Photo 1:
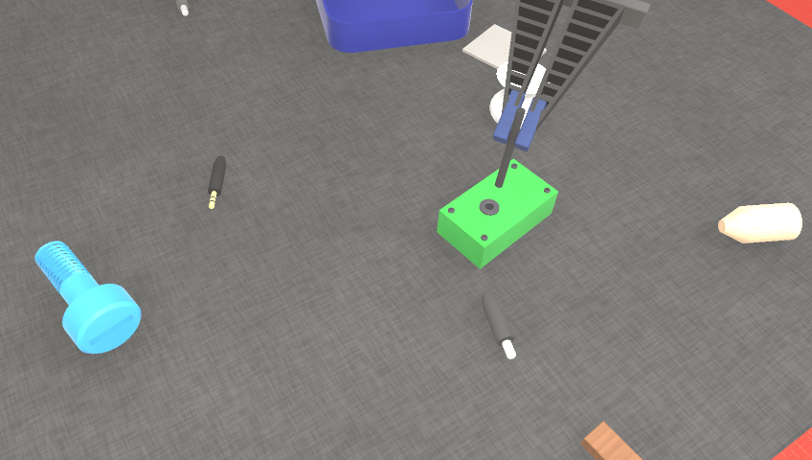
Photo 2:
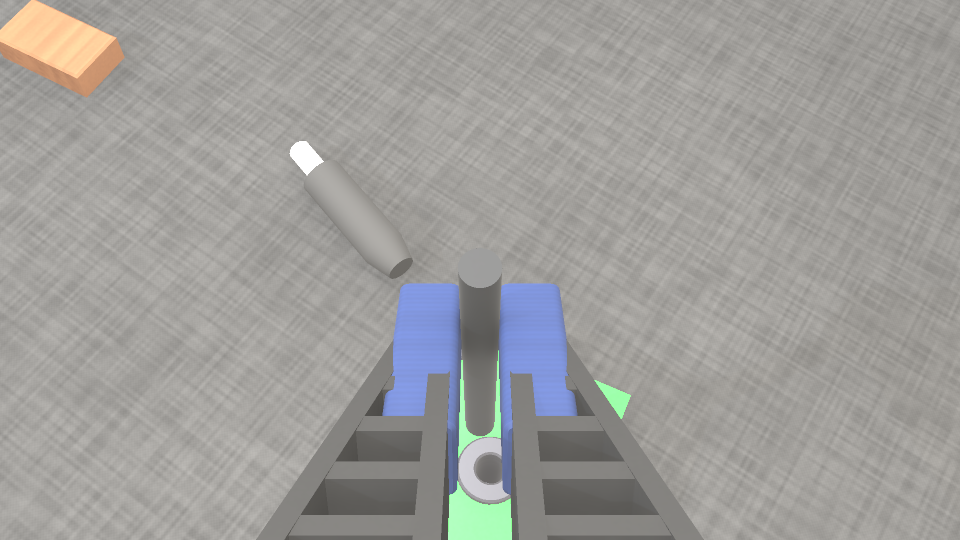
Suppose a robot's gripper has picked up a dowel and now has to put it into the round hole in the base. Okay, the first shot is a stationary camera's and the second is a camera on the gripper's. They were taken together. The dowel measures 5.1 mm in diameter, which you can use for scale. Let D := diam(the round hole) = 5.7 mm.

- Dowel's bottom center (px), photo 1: (498, 185)
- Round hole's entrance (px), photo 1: (489, 206)
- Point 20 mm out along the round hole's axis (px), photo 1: (493, 185)
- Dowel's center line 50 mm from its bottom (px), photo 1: (516, 124)
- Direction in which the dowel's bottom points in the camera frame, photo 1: [-0.10, 0.64, 0.76]
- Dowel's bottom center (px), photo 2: (479, 422)
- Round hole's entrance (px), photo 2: (490, 468)
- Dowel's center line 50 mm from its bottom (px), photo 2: (479, 305)
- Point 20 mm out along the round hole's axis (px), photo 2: (497, 435)
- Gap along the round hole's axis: 23 mm
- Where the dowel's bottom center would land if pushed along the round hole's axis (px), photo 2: (474, 461)
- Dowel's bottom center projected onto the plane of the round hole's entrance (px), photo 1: (493, 209)
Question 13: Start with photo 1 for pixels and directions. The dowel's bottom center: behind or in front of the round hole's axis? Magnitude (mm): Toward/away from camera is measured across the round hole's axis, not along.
In front, 2 mm
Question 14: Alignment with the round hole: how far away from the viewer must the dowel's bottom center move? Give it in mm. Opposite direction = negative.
2
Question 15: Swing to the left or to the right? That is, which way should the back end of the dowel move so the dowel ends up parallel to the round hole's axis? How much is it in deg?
Left, 3°
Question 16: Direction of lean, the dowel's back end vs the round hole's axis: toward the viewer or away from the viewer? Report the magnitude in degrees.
Away, 2°
